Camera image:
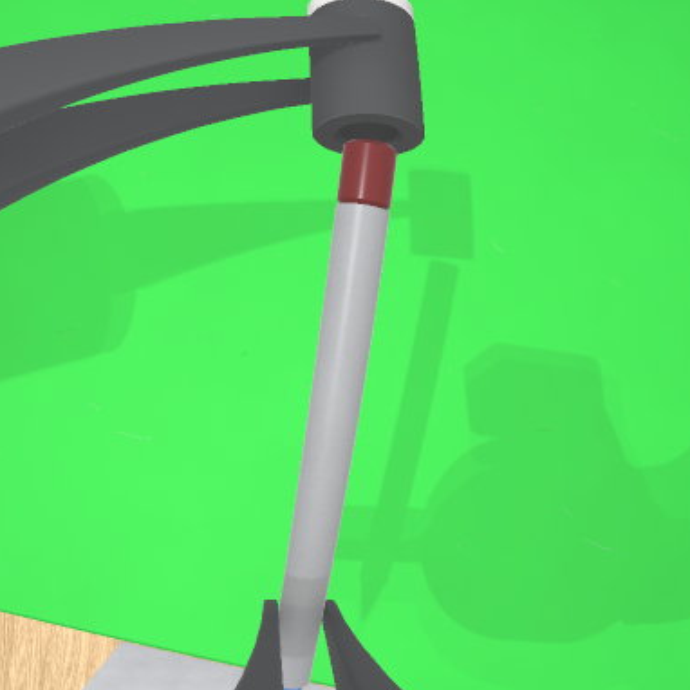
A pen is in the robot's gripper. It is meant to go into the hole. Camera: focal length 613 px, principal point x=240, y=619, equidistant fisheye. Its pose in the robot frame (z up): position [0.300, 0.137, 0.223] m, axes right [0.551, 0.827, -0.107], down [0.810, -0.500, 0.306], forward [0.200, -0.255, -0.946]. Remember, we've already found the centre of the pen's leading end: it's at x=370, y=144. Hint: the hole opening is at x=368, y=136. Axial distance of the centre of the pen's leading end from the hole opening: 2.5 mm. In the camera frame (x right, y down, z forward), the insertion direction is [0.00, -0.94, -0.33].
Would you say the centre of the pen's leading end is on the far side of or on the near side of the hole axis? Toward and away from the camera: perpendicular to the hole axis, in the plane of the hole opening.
near side
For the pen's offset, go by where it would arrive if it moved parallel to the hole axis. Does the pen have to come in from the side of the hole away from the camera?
No
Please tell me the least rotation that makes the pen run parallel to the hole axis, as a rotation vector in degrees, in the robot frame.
[-6, -9, 7]
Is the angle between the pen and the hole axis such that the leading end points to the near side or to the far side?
near side
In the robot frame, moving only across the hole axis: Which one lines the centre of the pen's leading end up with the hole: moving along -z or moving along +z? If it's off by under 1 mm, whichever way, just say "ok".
-z
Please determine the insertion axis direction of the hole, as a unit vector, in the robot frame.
[-0.83, 0.55, 0.02]
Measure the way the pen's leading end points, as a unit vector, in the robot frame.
[-0.74, 0.64, 0.21]
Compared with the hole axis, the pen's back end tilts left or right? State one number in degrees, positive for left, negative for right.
8
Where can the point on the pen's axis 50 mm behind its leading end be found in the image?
x=336, y=394
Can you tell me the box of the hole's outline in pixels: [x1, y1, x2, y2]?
[338, 124, 398, 148]
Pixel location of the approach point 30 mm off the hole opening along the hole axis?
x=373, y=281
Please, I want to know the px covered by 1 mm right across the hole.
5.4
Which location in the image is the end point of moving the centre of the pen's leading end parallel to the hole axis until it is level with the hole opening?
x=370, y=133
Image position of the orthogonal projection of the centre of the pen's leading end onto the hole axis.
x=369, y=148
